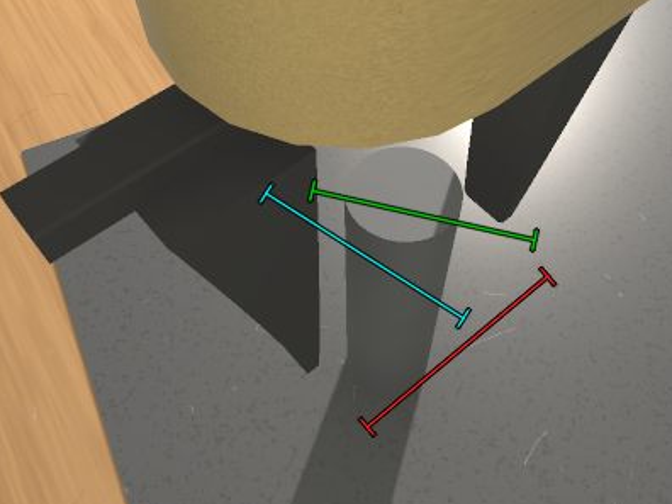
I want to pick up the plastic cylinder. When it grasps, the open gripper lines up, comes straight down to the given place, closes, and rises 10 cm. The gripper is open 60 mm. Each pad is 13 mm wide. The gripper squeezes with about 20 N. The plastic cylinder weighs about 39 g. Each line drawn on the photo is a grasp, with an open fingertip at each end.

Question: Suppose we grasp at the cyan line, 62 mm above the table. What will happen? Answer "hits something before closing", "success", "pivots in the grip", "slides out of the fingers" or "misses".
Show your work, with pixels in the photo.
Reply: Open fingertips: (266, 193) and (463, 318)
Way in: clear.
The fingers overlap it by 27 mm from their tips.
Width at the pads: 27 mm
Once gripped, the pads press on it head-on.
Weight: about 39 g
Center of mass: (393, 293), 4 mm horizontally from the middle of where it's gripped
The pads can hold that.
Answer: success
